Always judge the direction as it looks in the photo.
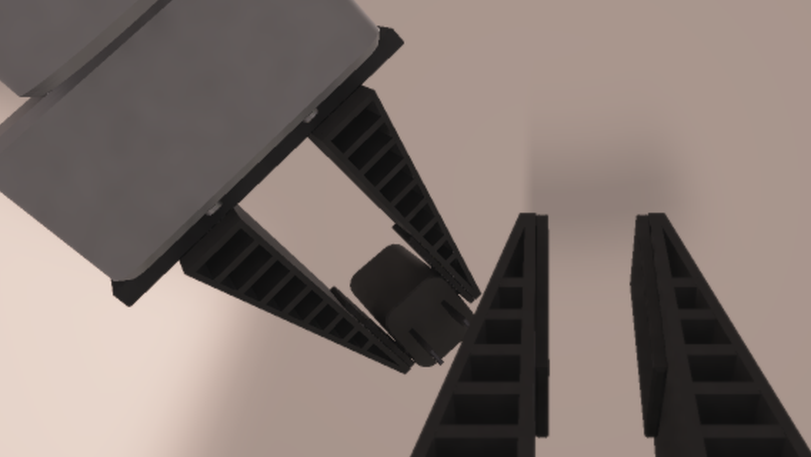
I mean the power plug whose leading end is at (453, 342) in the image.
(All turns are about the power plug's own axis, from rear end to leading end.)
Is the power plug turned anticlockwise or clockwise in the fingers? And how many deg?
clockwise, 6°

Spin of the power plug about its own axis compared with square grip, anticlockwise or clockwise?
clockwise
